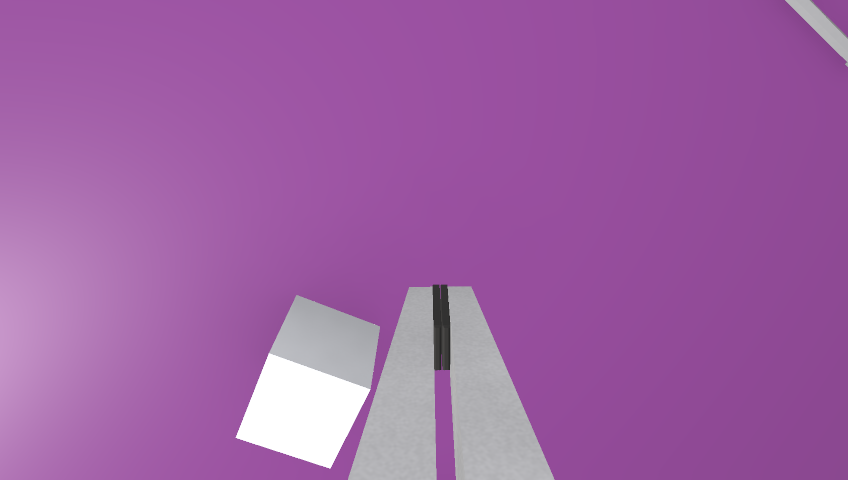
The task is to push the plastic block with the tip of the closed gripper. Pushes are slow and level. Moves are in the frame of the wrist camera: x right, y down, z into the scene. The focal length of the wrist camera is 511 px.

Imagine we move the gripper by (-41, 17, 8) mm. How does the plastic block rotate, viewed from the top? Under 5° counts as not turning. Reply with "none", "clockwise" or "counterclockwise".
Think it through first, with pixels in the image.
The push goes from (440, 304) to (289, 363).
In the image, it goes mostly left.
The center of mass is at (312, 378). Projected to the push's height, it's at (305, 401).
The push's line passes above the center of mass.
Pushing left, above the center of mass, turns it counterclockwise.
Answer: counterclockwise

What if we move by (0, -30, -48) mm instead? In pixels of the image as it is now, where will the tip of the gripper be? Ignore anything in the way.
(449, 157)

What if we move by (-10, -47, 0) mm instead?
(401, 123)

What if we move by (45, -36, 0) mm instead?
(615, 166)

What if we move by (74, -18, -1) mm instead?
(730, 233)
